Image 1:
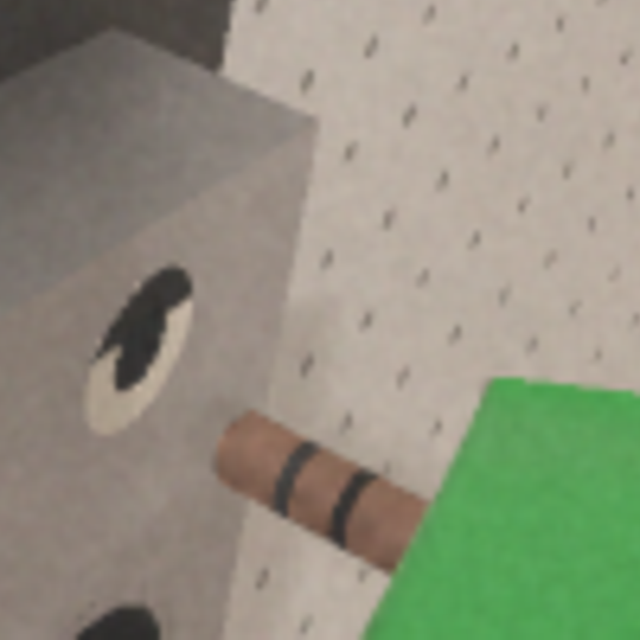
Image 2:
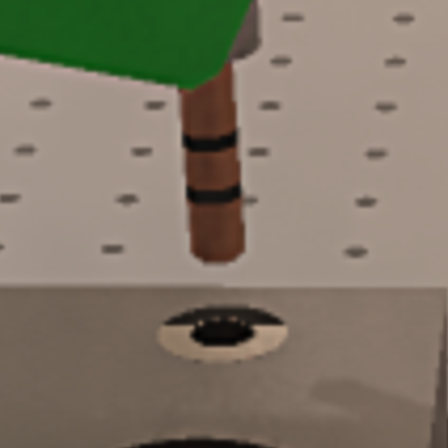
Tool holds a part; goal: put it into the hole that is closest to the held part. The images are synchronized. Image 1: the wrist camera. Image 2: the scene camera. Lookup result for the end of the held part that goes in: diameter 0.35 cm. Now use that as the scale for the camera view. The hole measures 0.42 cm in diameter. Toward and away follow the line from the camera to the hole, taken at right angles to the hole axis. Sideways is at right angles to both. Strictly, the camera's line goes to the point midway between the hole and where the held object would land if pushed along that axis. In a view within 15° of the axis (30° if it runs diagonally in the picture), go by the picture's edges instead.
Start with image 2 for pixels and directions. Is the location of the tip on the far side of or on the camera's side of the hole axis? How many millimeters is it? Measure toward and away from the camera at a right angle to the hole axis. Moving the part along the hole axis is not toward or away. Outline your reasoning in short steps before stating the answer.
Image 2: tip at (218, 257), hole at (222, 334)
Image 1: tip at (231, 442), hole at (140, 349)
Let g be the gap along the axis, d the offset away from image 2's camera, and s the offset to the right in image 2
s ≈ -0.1 mm
In image 2 it looks 4.8 mm out along the axis: 0.91 g + 0.42 d = 4.8
In image 1 it looks 1.8 mm across the axis (down is positive): -0.74 d - 0.67 s = 1.8
Solving: g = 6.4 mm, d = -2.3 mm
Answer: 2.3 mm to the camera's side
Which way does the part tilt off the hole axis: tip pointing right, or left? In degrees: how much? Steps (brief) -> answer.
Tip at (218, 257)
10 mm back along its center line: (207, 107)
If it were straight, that would be at (214, 108)
The difference has a component of 6.2 px left
At about 16.1 px/mm, that's 6.2 / 16.1 = 0.4 mm
Its back end leans asin(0.4 / 10) = 2° that way, so its tip points right
Answer: 2° right
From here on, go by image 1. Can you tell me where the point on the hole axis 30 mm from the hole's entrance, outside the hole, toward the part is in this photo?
(635, 603)
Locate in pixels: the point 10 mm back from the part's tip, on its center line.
(387, 526)
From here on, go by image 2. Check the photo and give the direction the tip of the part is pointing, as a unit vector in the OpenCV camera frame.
[0.09, 0.85, 0.52]
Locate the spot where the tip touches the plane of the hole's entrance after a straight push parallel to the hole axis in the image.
(221, 350)
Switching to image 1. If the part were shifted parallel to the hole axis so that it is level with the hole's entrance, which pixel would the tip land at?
(133, 392)
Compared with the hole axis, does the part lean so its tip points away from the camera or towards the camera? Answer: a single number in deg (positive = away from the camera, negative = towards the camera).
3
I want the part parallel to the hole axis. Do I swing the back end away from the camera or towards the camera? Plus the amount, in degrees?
3° away
